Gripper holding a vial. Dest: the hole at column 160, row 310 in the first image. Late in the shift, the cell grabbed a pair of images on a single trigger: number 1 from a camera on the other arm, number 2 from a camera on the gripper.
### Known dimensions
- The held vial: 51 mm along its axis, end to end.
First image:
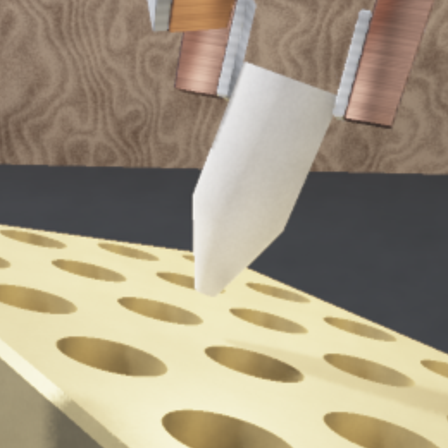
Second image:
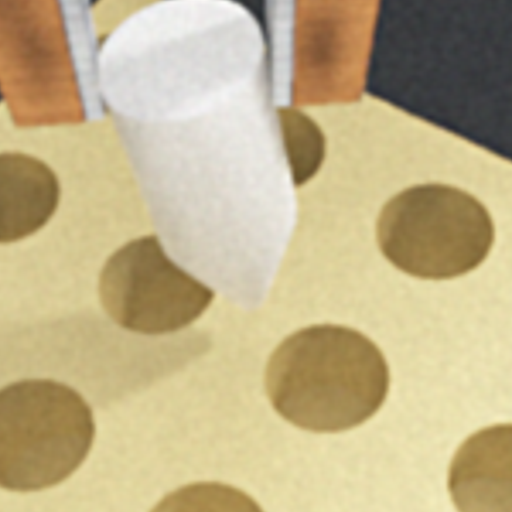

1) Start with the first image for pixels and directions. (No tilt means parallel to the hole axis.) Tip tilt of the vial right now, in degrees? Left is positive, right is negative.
+6.1°

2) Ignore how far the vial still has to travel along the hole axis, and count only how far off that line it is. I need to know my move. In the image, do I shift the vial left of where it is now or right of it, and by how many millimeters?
Left of it, 9.9 mm

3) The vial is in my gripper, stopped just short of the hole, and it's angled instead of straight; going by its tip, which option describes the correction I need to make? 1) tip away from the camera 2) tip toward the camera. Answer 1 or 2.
2

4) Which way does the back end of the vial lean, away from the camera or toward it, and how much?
Toward the camera, 4.4 degrees.

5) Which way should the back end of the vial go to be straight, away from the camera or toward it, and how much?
Away from the camera, 4.4 degrees.

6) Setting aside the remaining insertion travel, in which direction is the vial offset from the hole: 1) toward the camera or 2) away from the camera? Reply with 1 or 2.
1
